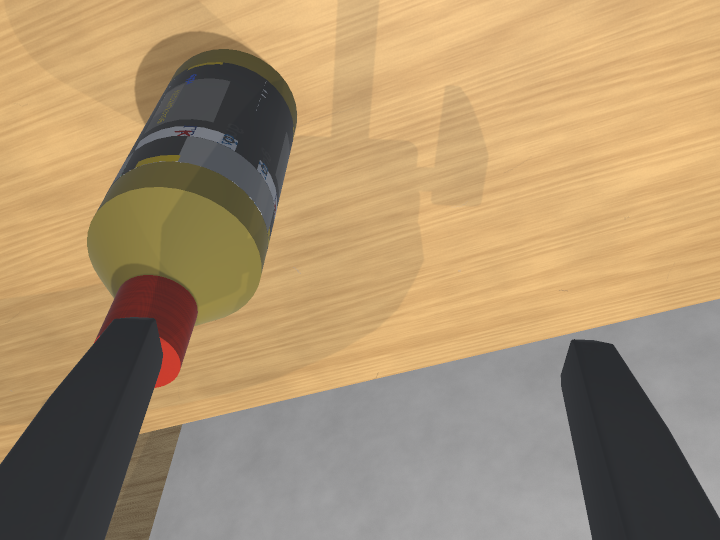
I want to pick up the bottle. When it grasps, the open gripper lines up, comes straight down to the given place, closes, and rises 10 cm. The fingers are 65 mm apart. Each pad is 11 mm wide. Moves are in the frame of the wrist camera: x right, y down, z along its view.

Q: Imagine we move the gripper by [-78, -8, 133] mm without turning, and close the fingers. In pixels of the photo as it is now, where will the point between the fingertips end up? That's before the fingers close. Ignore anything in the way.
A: [132, 283]

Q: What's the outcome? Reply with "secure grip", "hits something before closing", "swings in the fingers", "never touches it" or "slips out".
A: secure grip

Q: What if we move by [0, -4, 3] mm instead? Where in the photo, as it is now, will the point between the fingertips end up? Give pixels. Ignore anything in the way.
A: [361, 321]

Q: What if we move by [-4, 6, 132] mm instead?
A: [349, 324]

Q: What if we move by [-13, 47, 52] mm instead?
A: [305, 527]

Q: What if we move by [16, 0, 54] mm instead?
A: [427, 323]
